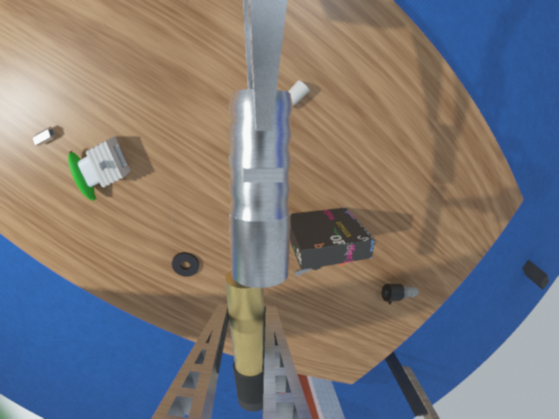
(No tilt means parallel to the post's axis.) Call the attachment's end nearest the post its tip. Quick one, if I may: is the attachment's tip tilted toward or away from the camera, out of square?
Toward
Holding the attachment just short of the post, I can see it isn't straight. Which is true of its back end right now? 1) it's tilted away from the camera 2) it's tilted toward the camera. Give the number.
1
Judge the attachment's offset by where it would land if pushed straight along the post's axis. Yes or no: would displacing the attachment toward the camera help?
No
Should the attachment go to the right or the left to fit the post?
It should go to the left.
